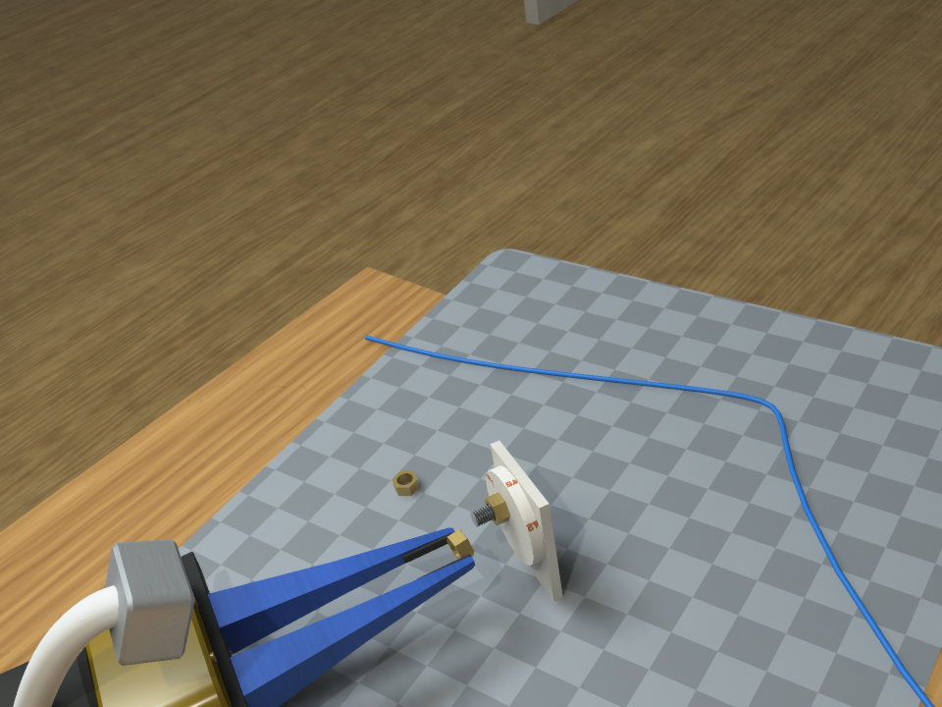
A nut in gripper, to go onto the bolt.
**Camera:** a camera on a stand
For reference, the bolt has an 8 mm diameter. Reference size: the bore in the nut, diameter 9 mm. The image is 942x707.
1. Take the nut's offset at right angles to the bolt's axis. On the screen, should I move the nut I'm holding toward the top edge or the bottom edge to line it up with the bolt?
top

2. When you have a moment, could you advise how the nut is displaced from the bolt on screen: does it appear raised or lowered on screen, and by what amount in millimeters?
Lowered, 8 mm

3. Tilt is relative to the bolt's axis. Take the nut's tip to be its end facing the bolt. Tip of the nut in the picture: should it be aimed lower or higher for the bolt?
lower

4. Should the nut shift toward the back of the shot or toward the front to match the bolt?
Toward the back

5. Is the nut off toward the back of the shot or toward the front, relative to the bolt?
Toward the front

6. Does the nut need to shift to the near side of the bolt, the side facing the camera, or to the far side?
far
